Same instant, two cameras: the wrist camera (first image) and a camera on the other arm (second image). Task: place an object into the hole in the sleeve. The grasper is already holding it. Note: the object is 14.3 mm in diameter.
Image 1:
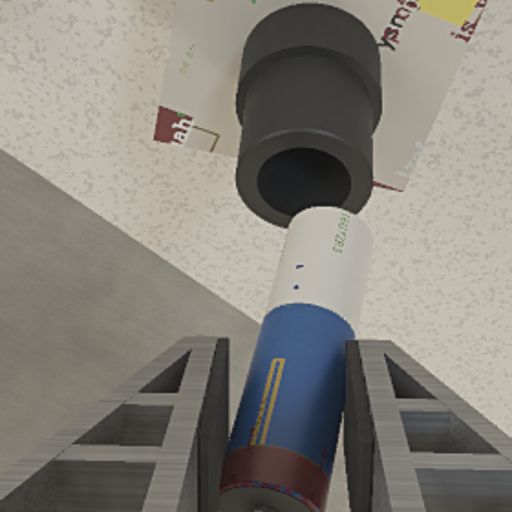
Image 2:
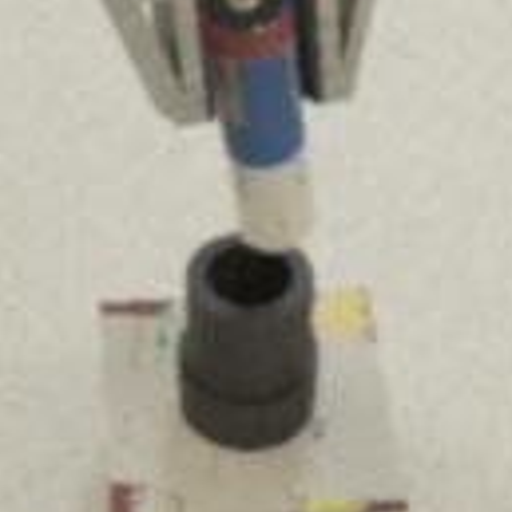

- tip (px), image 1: (330, 236)
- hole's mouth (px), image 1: (303, 183)
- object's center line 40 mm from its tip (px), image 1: (282, 445)
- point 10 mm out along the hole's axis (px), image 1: (301, 223)
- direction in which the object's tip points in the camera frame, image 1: [0.21, -0.67, 0.71]
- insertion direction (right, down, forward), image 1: [0.06, -0.68, 0.73]
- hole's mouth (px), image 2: (250, 274)
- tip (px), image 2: (277, 222)
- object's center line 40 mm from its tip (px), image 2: (251, 51)
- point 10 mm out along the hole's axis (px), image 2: (250, 236)
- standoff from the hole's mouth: 12.5 mm
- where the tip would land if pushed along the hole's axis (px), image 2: (275, 269)
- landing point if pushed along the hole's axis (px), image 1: (332, 185)

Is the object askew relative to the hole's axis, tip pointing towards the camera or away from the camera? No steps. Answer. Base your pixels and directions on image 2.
away

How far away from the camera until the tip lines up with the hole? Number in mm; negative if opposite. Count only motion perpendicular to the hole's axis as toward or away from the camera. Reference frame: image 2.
-1.5

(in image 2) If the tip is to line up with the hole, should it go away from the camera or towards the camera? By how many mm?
towards, 1.5 mm

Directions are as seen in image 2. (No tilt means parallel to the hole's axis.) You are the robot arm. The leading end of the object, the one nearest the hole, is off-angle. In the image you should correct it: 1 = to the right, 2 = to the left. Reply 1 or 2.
2

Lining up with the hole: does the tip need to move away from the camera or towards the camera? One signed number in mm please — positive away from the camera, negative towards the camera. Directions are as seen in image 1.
-0.2
